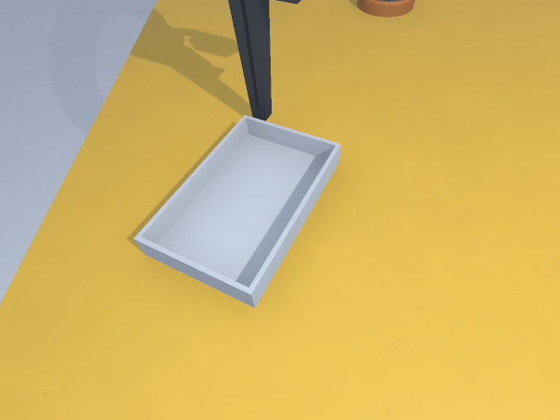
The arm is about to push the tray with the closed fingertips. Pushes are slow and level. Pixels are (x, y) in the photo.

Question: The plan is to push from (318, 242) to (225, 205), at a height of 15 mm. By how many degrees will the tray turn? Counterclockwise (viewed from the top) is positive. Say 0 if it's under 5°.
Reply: -21

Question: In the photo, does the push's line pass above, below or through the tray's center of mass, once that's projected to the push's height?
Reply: Below it

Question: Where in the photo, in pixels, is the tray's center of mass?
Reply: (249, 199)

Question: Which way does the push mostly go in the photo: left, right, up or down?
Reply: left
